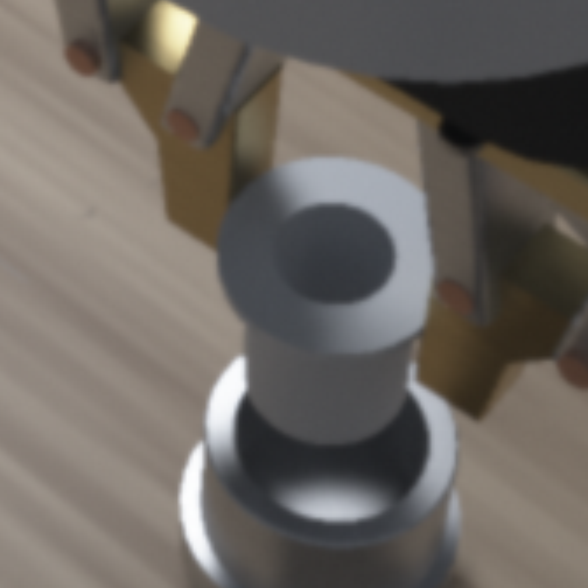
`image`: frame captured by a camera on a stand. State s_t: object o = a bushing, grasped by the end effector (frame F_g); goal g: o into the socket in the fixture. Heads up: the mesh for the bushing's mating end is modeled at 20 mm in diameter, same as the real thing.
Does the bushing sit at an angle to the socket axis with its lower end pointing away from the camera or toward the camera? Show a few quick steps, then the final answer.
If it were straight, the bushing would be seen about 34° from end-on
It's seen about 31° from end-on
Its tail end leans 34 - 31 = 3° toward the camera, so its lower end points away from the camera
Answer: Away
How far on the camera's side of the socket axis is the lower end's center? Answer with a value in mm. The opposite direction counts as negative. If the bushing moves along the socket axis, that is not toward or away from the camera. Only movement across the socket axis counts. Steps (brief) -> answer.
Lower end at (325, 372), socket at (331, 433)
Gap along the axis ≈ 10.2 mm
Pushed straight in, it lands at (319, 418)
Its miss has a component of 13.3 px away from the camera
Scale that way ≈ 6.83 px/mm
Offset = 13.3 / 6.83 = 1.9 mm
Answer: -1.9
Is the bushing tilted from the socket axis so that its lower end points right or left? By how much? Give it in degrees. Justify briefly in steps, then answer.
Lower end at (325, 372)
20 mm back along its center line: (332, 282)
If it were straight, that would be at (338, 276)
The difference has a component of 5.1 px left
At about 8.69 px/mm, that's 5.1 / 8.69 = 0.6 mm
Its tail end leans asin(0.6 / 20) = 2° that way, so its lower end points right
Answer: 2° right
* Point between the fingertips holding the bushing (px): (339, 292)
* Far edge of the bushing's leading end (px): (334, 303)
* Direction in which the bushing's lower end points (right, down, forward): [0.09, 0.66, 0.75]
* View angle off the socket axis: 33°
